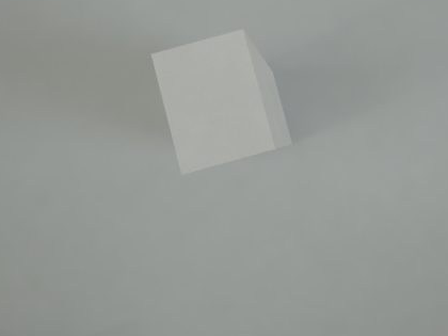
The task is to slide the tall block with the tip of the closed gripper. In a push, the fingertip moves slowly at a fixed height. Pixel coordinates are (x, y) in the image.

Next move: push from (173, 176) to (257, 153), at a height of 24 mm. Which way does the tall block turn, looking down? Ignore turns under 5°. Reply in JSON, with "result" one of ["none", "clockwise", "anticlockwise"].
{"result": "anticlockwise"}

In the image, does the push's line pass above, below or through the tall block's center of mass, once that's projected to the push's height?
Below it

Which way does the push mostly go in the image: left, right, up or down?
right
